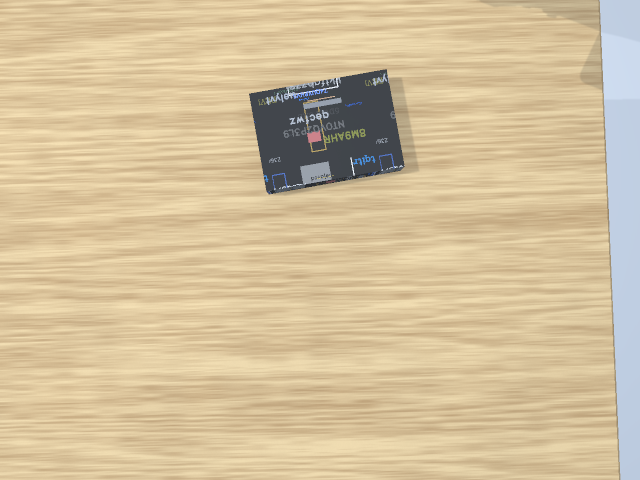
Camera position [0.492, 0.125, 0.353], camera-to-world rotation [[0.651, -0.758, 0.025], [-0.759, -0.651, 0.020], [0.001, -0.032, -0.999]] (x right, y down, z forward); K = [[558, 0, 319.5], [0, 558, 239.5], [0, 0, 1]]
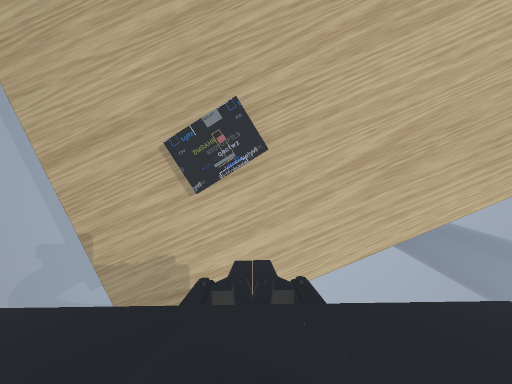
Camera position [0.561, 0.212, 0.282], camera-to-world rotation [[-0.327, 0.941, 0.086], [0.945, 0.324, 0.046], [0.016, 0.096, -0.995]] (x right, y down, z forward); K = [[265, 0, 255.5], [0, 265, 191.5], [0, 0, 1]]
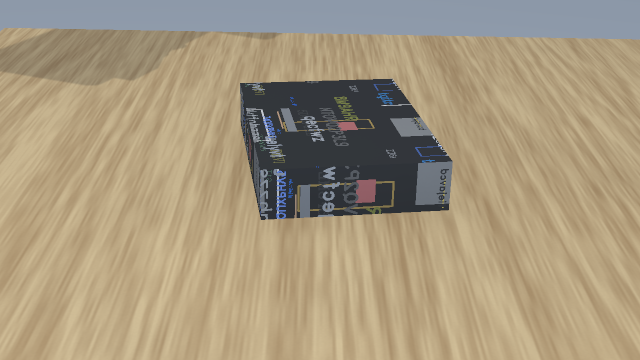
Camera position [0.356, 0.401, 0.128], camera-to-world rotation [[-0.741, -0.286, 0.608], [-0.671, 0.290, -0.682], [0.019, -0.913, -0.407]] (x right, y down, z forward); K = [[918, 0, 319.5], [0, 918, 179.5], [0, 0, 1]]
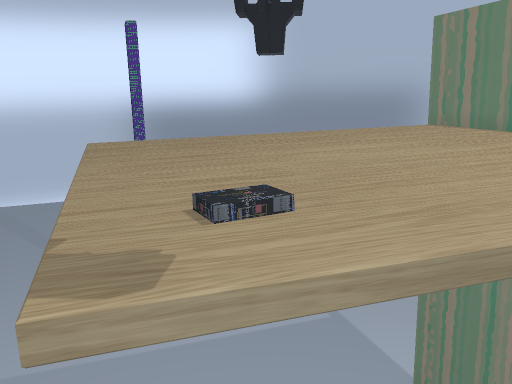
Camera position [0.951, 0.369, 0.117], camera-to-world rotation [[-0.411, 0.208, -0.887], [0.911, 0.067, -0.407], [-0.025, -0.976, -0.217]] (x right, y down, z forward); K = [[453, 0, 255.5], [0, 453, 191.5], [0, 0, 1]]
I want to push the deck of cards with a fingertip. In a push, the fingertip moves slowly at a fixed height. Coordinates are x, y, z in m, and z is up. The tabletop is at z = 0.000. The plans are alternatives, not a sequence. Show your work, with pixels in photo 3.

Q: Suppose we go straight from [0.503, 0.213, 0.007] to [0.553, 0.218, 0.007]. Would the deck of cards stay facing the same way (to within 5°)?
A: Center of mass: [334, 140]
Path: [372, 227] to [241, 183]
Looking along the push, its line passes 0.046 m left of the center of mass.
Pushing on the left turns it clockwise.
Answer: No.

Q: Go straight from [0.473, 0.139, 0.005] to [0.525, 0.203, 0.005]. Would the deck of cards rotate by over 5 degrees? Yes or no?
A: Center of mass: [334, 140]
Path: [583, 187] to [335, 199]
Looking along the push, its line passes 0.042 m left of the center of mass.
Pushing on the left turns it clockwise.
Answer: Yes

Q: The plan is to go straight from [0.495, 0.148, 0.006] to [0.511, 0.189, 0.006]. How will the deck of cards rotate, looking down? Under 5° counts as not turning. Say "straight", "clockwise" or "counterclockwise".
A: Center of mass: [334, 140]
Path: [511, 174] to [400, 198]
Looking along the push, its line passes 0.046 m left of the center of mass.
Pushing on the left turns it clockwise.
Answer: clockwise
